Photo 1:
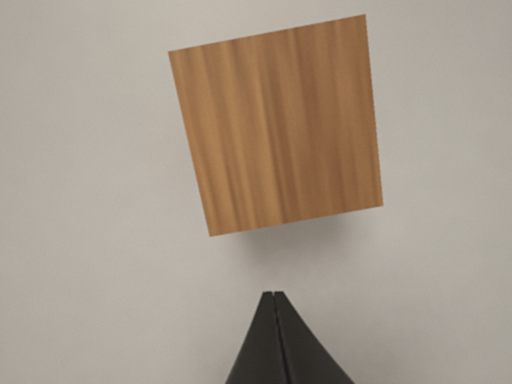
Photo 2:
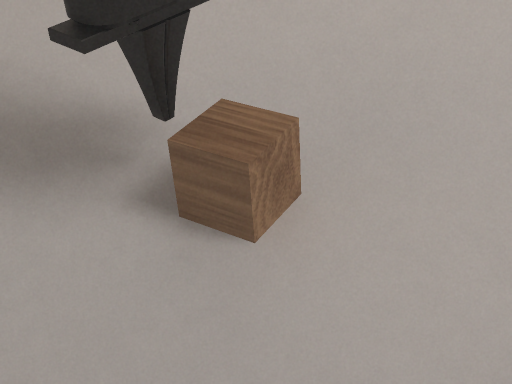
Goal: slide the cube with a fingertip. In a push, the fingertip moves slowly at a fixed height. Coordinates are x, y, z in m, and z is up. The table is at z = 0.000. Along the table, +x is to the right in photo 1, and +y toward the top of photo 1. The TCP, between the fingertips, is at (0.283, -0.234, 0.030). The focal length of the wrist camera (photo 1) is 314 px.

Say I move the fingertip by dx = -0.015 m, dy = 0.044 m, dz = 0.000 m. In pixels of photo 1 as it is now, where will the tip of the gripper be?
(216, 148)

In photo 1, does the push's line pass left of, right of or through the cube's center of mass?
Left of it

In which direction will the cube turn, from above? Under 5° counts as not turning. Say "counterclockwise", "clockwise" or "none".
clockwise
